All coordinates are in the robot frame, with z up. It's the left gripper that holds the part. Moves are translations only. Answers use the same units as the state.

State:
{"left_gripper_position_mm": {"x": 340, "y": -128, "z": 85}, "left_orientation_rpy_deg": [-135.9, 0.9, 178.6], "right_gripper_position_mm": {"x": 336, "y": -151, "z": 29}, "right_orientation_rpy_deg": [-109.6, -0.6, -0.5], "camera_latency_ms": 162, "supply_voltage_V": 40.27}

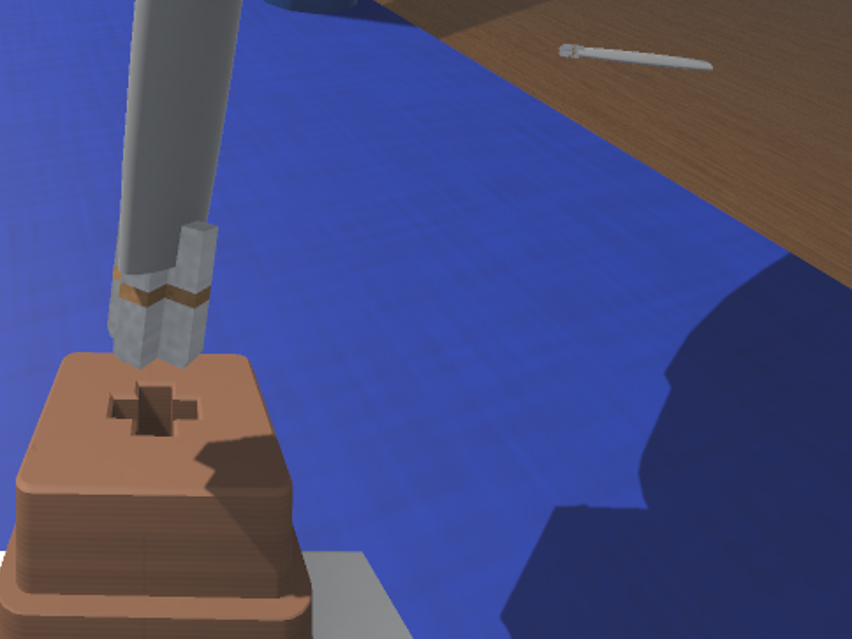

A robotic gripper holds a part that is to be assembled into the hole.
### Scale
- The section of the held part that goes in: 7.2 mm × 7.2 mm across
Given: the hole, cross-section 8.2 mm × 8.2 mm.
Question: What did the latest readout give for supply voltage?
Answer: 40.27 V
